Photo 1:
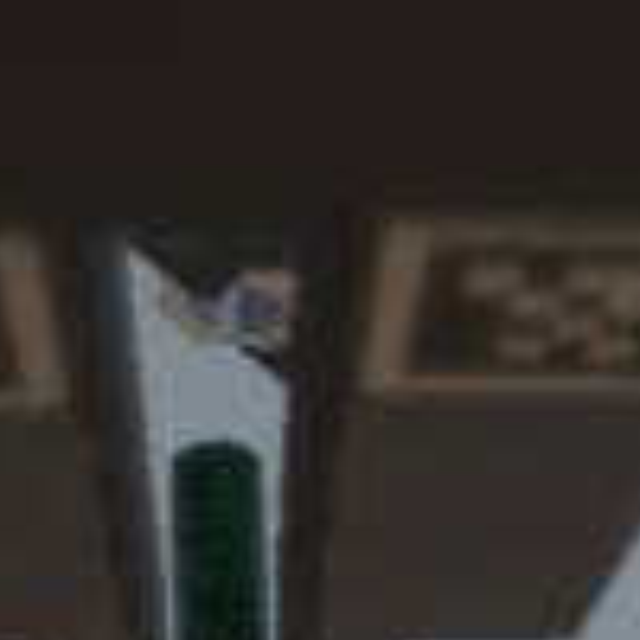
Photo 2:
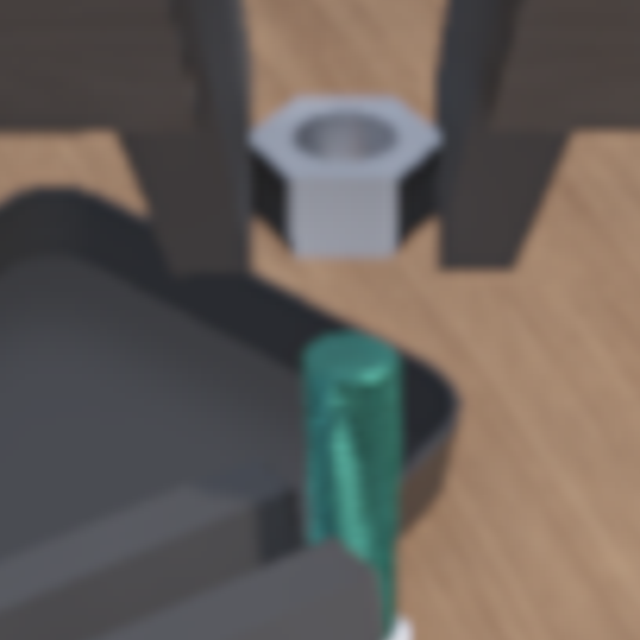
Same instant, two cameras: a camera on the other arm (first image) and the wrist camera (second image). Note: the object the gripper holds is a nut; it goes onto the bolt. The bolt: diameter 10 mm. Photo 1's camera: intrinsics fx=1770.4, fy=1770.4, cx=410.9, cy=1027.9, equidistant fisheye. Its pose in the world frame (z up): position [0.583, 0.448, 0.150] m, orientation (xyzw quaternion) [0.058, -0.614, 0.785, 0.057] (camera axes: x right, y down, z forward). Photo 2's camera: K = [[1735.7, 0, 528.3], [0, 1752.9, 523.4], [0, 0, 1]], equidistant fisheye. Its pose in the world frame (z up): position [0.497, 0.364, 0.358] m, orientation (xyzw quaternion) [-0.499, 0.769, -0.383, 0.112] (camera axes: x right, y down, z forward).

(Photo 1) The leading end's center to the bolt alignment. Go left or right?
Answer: Left
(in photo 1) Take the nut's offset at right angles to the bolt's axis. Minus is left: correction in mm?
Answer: -2.9 mm
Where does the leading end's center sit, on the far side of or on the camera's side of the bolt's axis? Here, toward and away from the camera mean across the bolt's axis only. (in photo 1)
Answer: Camera's side
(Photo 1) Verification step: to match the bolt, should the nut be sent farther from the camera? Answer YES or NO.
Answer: YES
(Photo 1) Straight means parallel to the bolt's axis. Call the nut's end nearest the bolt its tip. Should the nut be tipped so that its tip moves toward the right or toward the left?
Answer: Its tip should move toward the right.
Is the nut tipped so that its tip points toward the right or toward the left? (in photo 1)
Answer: Its tip points toward the left.
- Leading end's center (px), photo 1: (239,310)
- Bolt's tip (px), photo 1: (216,460)
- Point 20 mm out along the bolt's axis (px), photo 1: (212,301)
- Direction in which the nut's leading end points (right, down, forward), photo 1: [-0.03, 0.99, -0.14]
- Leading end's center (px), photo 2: (344,214)
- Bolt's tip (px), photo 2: (350,354)
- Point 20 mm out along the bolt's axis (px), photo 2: (348,174)
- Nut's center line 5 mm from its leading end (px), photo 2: (344,168)
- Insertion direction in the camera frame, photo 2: [-0.04, 0.82, 0.57]
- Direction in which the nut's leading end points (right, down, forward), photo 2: [-0.06, 0.76, 0.65]
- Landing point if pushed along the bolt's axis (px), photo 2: (347,371)
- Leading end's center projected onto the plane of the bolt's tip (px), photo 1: (243,450)
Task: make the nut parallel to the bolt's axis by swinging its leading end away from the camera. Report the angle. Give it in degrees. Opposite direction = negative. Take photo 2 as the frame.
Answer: -5.8
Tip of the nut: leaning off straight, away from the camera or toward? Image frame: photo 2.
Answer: Away
